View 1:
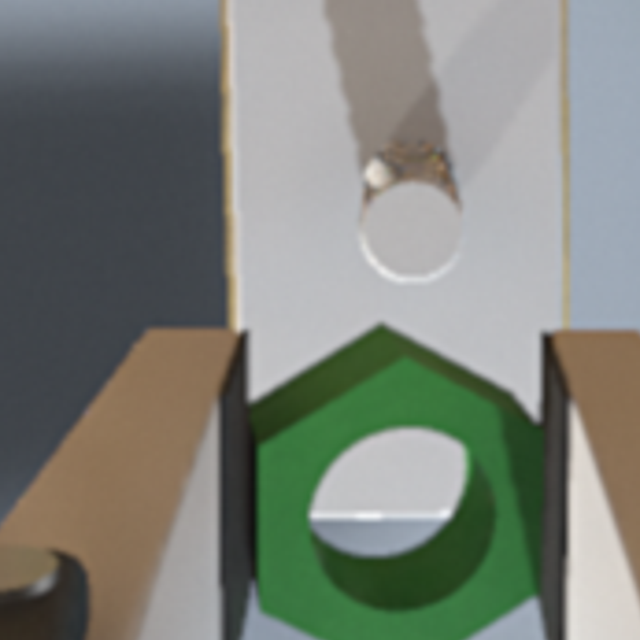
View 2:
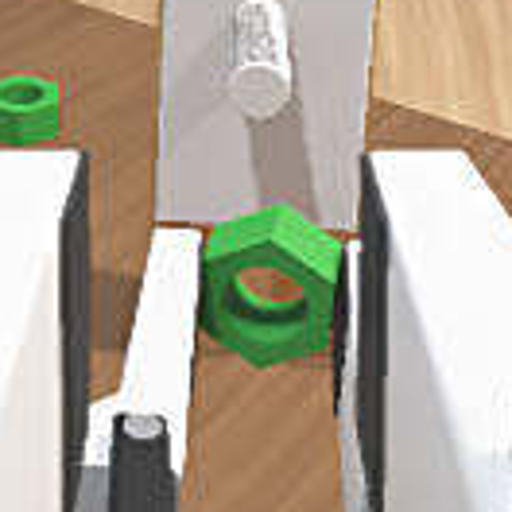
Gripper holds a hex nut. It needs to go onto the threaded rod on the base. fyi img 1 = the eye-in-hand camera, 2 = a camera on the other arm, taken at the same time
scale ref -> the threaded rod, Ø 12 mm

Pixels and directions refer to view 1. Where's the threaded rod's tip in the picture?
(412, 230)
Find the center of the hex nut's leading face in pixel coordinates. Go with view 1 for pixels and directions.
(380, 471)
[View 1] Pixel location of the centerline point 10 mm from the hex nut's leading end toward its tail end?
(404, 520)
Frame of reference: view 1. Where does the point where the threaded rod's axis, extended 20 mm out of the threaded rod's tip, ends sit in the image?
(414, 272)
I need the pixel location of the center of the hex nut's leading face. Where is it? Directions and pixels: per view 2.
(276, 266)
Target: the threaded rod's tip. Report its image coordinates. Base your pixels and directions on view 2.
(258, 91)
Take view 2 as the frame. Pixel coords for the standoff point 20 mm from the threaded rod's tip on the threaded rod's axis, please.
(257, 144)
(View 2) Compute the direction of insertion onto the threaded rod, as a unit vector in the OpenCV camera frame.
[0.00, -0.36, 0.93]
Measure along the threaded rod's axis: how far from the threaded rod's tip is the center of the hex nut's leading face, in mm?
64.6 mm
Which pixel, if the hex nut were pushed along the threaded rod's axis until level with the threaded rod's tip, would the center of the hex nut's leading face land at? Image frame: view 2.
(276, 72)
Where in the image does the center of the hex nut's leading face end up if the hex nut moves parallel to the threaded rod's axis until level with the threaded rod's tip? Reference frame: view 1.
(386, 268)
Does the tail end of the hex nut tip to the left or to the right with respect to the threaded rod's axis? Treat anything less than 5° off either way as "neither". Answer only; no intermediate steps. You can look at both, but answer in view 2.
Left
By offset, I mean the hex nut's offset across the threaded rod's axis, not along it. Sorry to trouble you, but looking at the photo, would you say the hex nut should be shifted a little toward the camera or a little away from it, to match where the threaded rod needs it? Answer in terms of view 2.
away
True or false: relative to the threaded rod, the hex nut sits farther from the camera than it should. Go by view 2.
False
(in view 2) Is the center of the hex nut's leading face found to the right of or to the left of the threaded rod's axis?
Right
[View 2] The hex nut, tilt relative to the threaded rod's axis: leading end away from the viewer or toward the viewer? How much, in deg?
Toward, 0.3°
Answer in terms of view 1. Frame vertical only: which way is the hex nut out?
Toward the bottom
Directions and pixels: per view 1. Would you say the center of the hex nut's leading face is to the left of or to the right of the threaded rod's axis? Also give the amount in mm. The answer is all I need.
Left, 2.9 mm
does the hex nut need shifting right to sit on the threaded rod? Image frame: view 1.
yes
